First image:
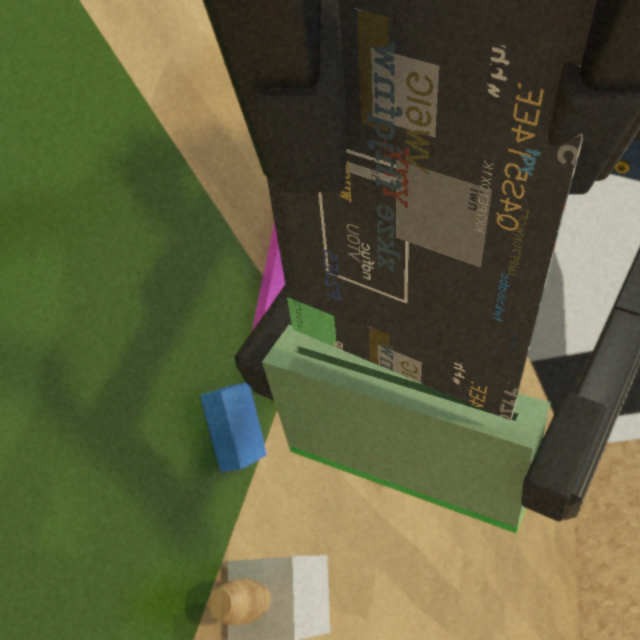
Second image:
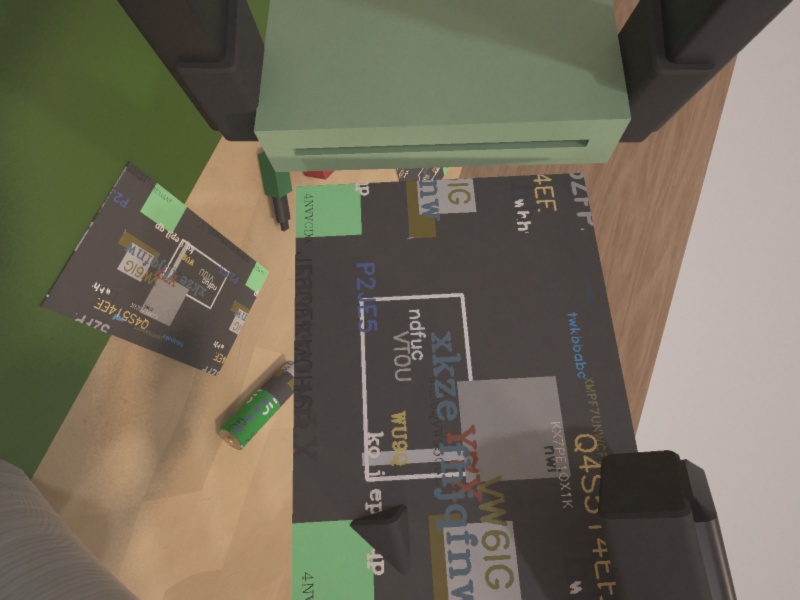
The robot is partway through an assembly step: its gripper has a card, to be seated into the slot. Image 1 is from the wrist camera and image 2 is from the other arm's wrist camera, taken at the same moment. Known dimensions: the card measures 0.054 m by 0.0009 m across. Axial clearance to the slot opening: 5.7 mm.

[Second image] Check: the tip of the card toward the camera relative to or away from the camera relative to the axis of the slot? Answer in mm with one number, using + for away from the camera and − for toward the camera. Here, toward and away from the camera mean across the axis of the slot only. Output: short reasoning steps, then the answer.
The second image: tip at [440, 180], slot at [437, 147]
The first image: tip at [396, 371], slot at [400, 381]
Let g be the gap along the axis, d the offset away from the second image's camera, and s the offset to the right in the second image
s ≈ 0.3 mm
In the second image it looks 5.9 mm out along the axis: 0.81 g + 0.58 d = 5.9
In the first image it looks 2.1 mm out along the axis: 0.64 g - 0.69 d - 0.34 s = 2.1
Solving: g = 5.8 mm, d = 2.1 mm
=> 2.1
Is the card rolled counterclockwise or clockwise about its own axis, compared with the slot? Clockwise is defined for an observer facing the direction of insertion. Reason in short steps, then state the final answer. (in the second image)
Across its tip, its midline runs from [303, 186] to [574, 173]
Matched to the slot, that would run from [305, 191] to [577, 168]
So it's rolled about 4° clockwise
=> clockwise
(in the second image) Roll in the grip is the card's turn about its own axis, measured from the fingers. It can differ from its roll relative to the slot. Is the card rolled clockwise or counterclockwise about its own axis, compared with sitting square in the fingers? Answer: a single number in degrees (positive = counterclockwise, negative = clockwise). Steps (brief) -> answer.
Across its tip, its midline runs from [303, 186] to [574, 173]
Square in the fingers, that would run from [328, 216] to [580, 134]
So it's rolled about 28° clockwise
=> -28
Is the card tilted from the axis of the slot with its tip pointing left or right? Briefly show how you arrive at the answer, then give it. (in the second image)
Tip at [440, 180]
50 mm back along its center line: [465, 457]
If it were straight, that would be at [444, 457]
The difference has a component of 21.3 px right
At about 6.41 px/mm, that's 21.3 / 6.41 = 3.3 mm
Its rear end leans asin(3.3 / 50) = 4° that way, so its tip points left
=> left
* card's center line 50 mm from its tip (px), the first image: [399, 178]
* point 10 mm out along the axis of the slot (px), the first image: [398, 352]
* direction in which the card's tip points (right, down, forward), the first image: [0.00, 0.59, 0.81]
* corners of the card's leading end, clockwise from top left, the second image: [303, 185], [575, 172], [574, 175], [304, 187]
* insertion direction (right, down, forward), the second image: [0.01, -0.95, 0.32]
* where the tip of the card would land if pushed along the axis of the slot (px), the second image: [439, 154]
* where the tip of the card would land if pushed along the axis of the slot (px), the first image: [398, 388]
